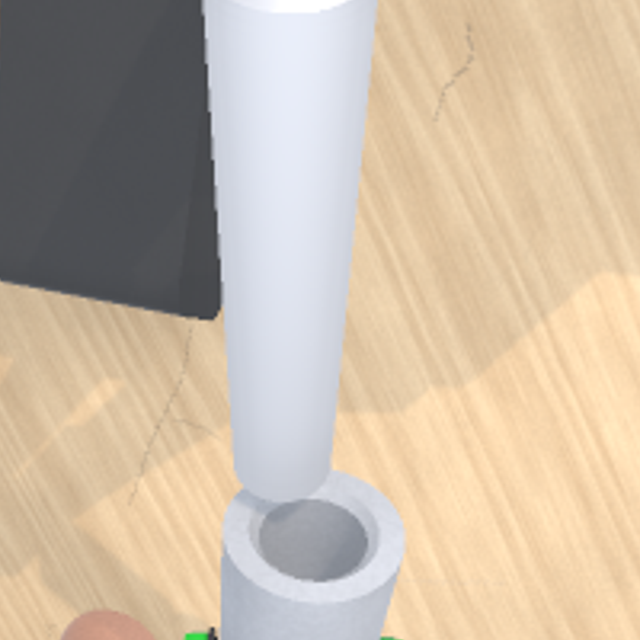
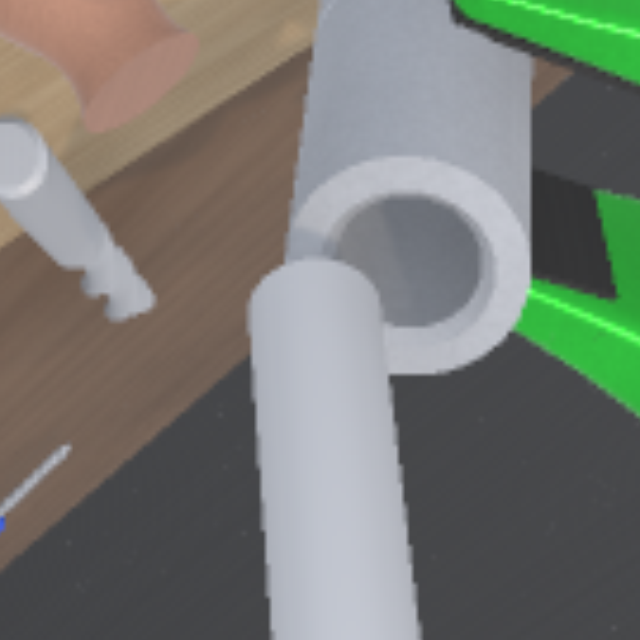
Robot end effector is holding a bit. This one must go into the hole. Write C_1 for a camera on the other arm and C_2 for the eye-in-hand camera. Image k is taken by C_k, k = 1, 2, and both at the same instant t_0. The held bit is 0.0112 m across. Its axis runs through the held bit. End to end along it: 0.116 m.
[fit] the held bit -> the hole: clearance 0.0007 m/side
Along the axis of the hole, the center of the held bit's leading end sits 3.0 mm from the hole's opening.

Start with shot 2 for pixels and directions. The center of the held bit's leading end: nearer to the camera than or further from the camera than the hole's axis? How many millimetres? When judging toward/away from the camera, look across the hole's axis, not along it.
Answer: Further, 2 mm

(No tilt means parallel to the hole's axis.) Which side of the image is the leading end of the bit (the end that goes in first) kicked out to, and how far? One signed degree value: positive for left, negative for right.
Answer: 9°

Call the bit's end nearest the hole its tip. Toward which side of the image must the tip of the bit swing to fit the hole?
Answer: Right

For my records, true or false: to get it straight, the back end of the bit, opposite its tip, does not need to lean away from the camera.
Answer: True
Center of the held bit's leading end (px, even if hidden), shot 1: (281, 467)
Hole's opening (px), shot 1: (314, 530)
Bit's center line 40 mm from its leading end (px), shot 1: (287, 131)
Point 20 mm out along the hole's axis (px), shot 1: (336, 385)
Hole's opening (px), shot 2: (407, 273)
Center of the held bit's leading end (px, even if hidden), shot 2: (313, 302)
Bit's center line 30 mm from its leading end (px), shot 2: (341, 592)
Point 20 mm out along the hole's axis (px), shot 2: (396, 434)
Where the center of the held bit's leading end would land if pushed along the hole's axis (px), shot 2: (316, 280)
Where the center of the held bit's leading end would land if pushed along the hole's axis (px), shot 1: (280, 486)

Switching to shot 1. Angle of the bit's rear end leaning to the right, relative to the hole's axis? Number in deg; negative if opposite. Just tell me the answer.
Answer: -3
